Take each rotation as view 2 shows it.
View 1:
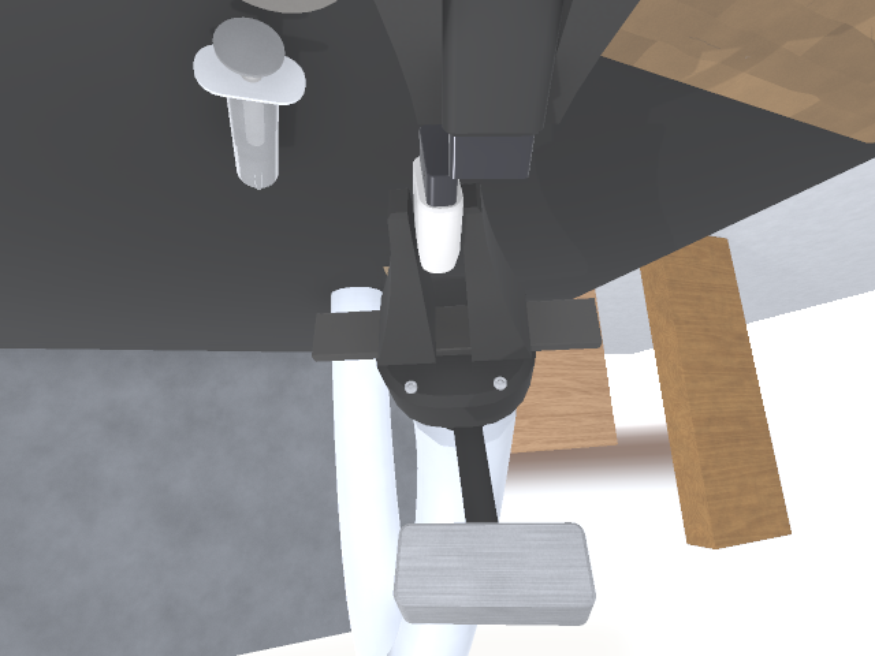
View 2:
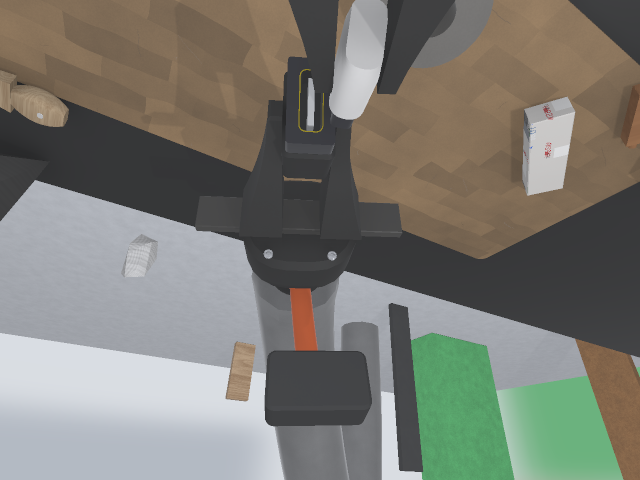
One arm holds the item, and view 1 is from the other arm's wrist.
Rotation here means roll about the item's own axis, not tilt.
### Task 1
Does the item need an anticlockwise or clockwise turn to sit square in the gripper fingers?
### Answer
Anticlockwise
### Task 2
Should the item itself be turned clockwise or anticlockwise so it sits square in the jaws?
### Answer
Anticlockwise
